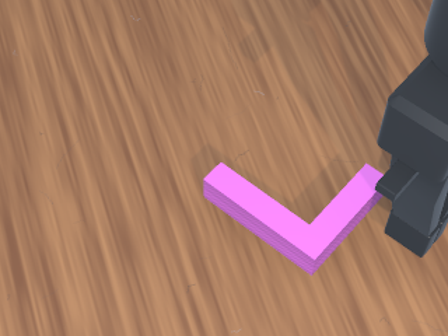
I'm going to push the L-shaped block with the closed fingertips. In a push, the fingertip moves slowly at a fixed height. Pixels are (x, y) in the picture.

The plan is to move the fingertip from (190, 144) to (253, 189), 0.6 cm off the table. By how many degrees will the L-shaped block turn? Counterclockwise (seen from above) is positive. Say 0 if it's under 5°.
0
